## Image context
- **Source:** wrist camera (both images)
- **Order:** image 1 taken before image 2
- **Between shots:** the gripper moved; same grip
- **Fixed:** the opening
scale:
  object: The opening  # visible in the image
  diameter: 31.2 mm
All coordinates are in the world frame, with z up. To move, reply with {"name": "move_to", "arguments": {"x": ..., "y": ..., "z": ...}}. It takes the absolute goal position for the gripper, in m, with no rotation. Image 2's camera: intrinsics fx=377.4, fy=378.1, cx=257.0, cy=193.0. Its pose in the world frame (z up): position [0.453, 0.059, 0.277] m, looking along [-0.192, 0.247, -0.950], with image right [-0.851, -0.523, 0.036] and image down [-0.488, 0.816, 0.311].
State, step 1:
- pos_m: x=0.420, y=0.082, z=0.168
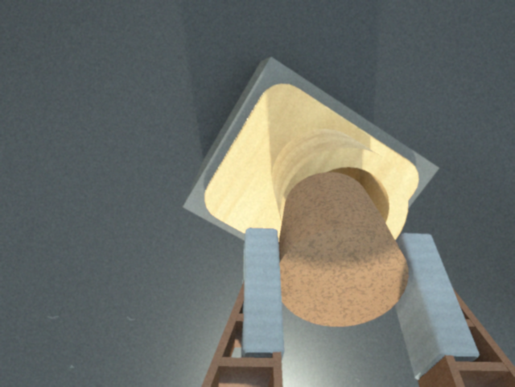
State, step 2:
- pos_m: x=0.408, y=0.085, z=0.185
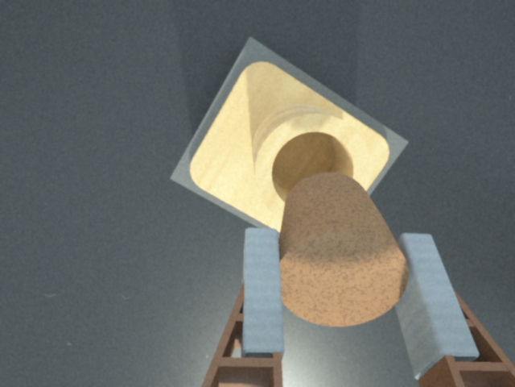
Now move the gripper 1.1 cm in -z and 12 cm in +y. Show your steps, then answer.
Now at x=0.408, y=0.085, z=0.185
Move by x=0.000, y=0.120, z=-0.011
x: 0.408 + 0.000 = 0.408
y: 0.085 + 0.120 = 0.205
z: 0.185 - 0.011 = 0.174
So: {"name": "move_to", "arguments": {"x": 0.408, "y": 0.205, "z": 0.174}}
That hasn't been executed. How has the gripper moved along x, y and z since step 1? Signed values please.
x=-0.012, y=0.003, z=0.017
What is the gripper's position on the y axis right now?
0.085 m
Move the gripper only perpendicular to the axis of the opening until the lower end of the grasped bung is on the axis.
{"name": "move_to", "arguments": {"x": 0.412, "y": 0.080, "z": 0.185}}
